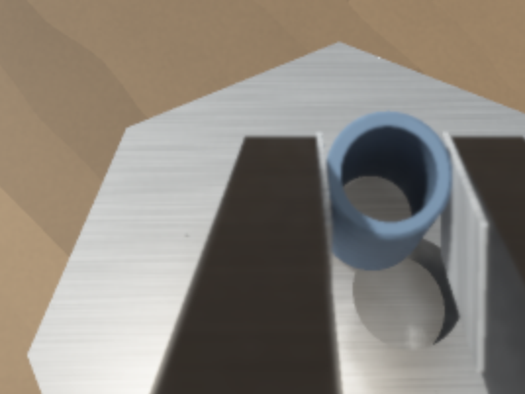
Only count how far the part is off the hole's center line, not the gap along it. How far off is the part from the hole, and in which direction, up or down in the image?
7.6 mm up

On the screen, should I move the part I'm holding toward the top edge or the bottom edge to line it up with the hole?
bottom

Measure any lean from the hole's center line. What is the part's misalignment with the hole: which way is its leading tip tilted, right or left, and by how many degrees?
Right, 5 degrees

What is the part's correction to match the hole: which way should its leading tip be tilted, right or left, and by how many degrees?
Left, 5 degrees

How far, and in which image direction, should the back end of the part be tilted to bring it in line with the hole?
5° to the right

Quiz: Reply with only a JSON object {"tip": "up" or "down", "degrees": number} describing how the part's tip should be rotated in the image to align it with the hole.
{"tip": "down", "degrees": 4}

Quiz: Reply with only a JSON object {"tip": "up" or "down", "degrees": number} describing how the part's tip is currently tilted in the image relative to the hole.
{"tip": "up", "degrees": 4}

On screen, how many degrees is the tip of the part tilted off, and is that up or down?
4°, up

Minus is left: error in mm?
-4.1 mm
